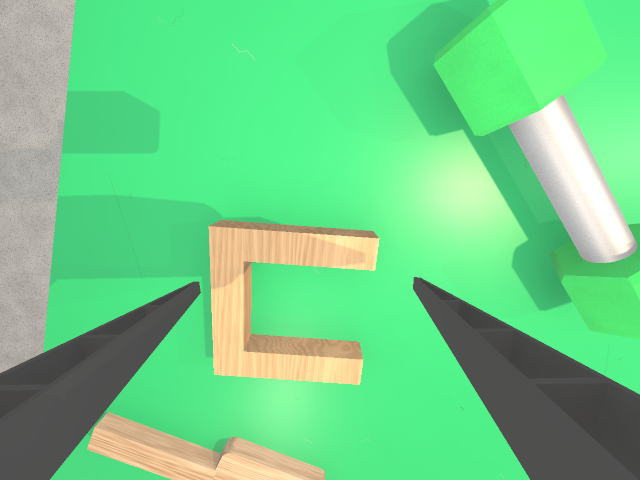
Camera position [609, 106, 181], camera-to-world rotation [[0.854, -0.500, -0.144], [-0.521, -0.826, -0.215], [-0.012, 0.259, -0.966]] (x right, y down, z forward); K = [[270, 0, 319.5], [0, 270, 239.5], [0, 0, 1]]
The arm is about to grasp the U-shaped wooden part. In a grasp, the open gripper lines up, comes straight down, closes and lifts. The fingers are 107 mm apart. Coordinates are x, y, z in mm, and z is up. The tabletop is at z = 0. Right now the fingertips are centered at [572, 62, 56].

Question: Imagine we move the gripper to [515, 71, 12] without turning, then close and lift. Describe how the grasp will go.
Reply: It's held firmly, and lifts cleanly.

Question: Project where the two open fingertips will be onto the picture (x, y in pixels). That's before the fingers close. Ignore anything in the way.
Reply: [153, 288] and [309, 286]

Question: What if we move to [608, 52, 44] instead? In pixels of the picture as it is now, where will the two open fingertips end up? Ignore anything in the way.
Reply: [273, 260] and [474, 256]

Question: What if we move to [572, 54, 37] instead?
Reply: [222, 283] and [408, 280]

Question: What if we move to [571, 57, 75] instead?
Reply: [185, 314] and [430, 310]
